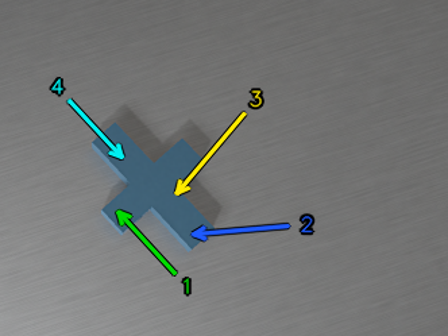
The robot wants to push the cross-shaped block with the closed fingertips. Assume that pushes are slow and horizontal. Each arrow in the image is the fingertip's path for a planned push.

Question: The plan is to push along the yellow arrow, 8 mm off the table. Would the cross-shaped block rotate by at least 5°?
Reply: Yes
